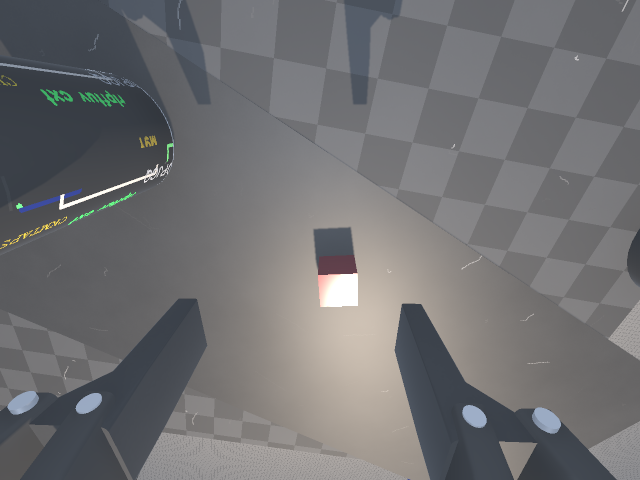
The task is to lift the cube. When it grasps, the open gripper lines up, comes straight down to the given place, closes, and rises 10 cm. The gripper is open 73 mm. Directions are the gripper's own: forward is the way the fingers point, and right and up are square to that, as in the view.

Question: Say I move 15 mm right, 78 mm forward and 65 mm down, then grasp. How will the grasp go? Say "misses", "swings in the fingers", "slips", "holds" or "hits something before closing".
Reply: misses
